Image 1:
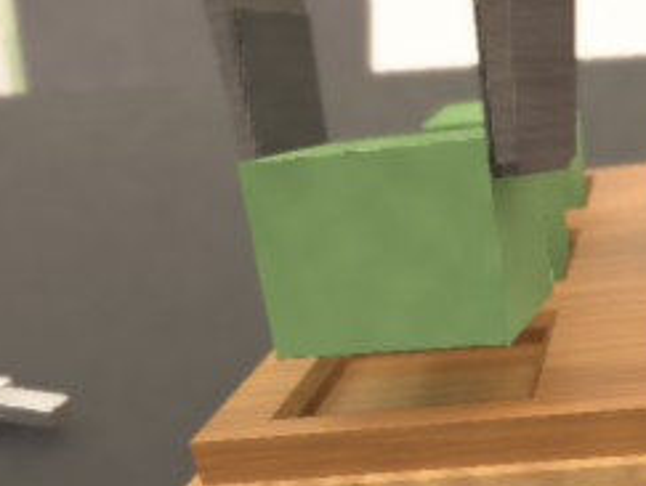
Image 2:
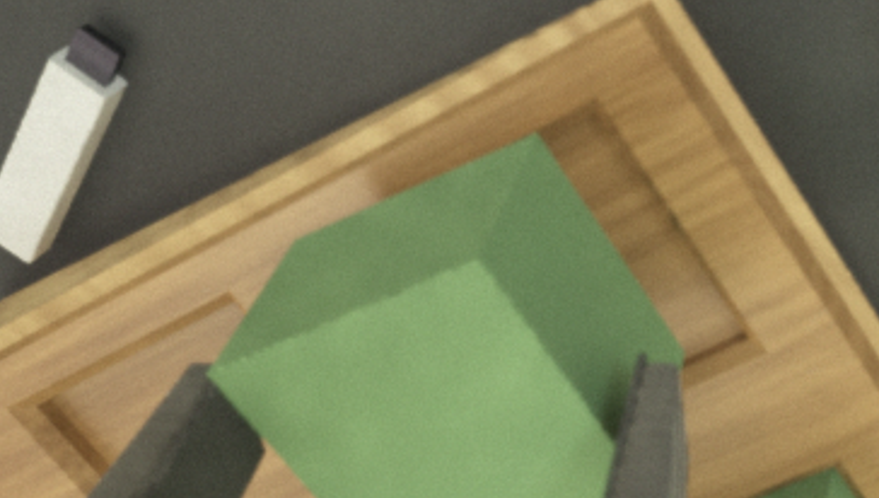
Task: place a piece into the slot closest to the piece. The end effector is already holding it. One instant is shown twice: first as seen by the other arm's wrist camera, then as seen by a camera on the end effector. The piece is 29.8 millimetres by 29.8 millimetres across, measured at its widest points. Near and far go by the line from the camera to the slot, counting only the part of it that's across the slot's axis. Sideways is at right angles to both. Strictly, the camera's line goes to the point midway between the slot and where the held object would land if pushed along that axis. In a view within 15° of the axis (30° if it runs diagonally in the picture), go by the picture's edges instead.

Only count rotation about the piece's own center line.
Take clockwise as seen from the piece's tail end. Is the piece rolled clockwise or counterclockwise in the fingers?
counterclockwise
